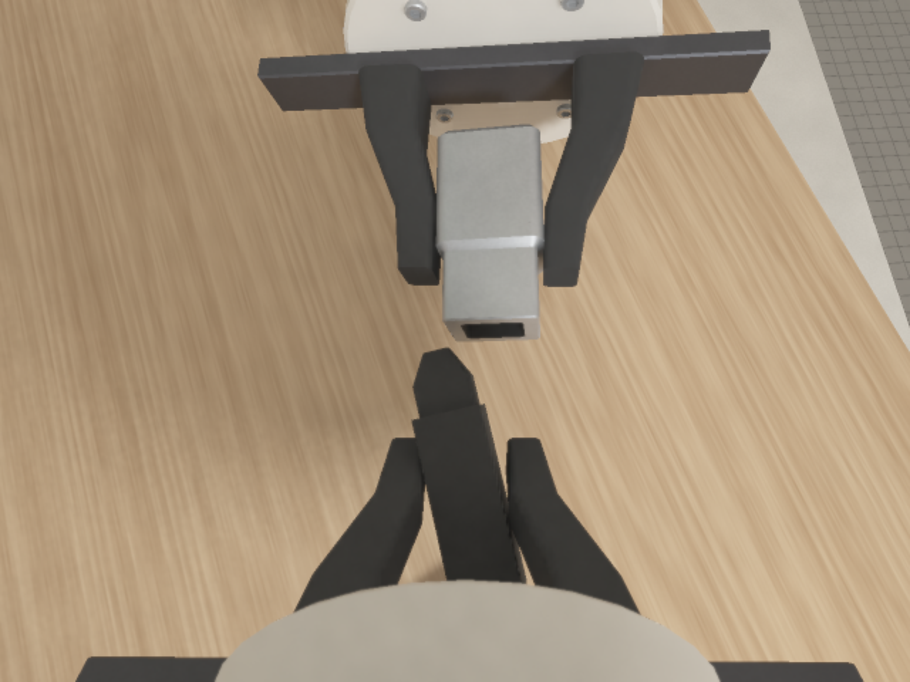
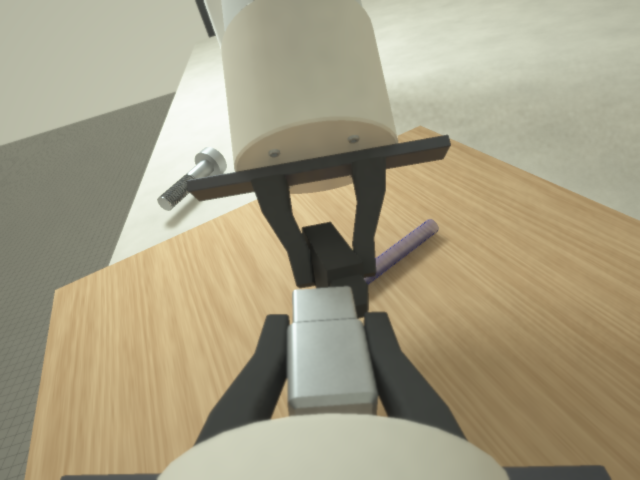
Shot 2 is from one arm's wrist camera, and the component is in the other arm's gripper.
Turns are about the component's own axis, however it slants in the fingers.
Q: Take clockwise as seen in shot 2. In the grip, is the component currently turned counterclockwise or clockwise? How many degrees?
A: 5 degrees clockwise
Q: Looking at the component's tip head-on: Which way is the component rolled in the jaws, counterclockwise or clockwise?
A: clockwise
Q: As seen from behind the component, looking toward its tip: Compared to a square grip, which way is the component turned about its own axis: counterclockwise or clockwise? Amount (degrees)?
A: 5 degrees counterclockwise
